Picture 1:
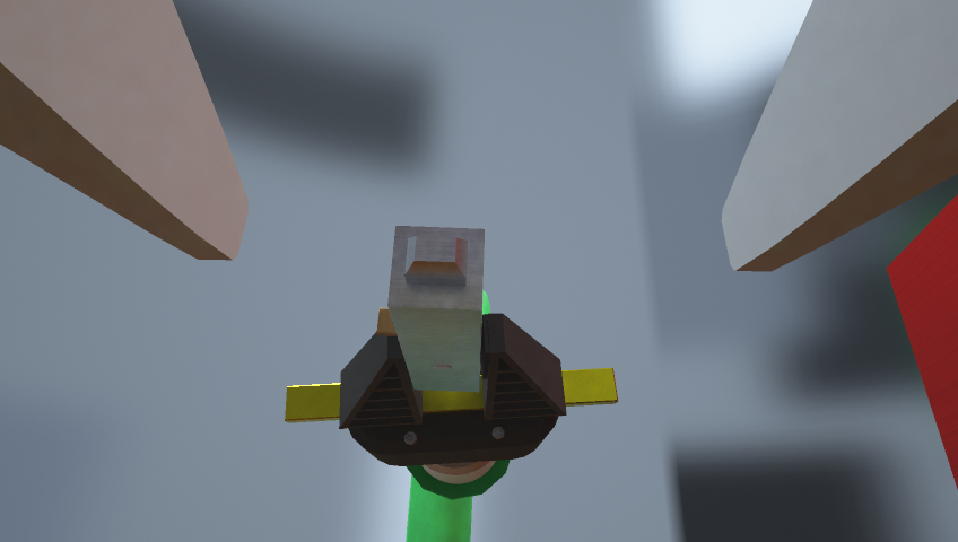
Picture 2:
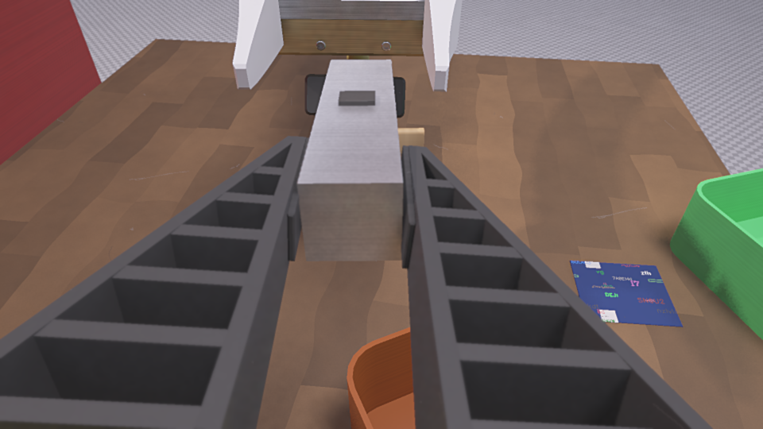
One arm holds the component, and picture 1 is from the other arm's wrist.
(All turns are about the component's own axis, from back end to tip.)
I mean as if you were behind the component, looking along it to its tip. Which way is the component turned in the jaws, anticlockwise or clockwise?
Anticlockwise
